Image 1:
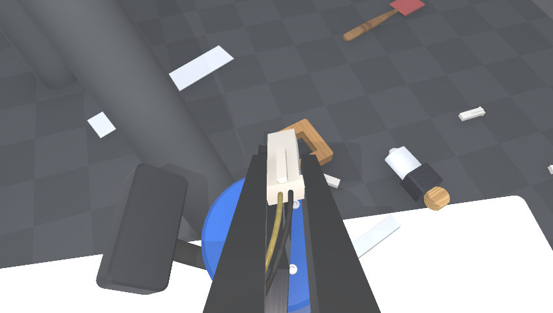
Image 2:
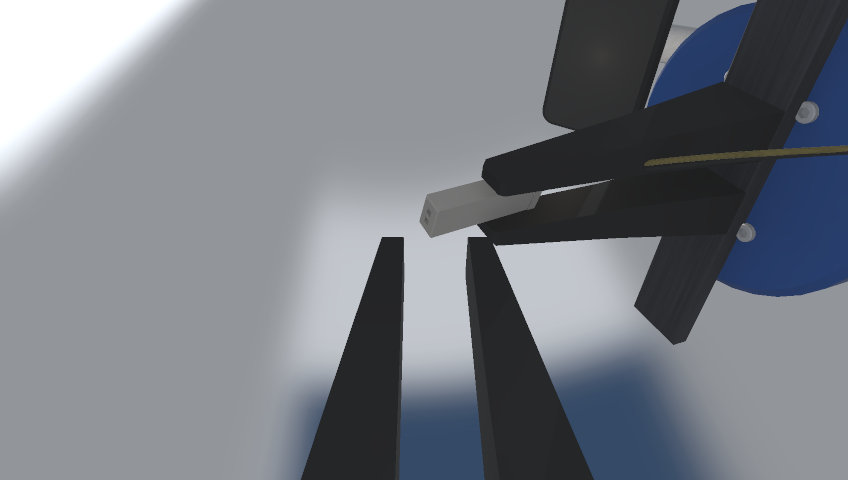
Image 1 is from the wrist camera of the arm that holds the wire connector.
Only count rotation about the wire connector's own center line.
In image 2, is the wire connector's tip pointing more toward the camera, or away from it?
toward
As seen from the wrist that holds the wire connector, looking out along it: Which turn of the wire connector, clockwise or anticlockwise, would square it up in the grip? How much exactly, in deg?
clockwise, 14°
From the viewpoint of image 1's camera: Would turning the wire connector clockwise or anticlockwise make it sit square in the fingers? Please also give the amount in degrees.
clockwise, 14°
